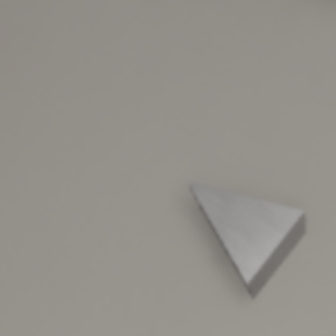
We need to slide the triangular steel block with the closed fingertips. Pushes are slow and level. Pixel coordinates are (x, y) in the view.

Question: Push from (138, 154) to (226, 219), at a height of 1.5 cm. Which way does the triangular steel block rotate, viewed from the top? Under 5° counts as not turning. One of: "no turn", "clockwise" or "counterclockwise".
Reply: no turn
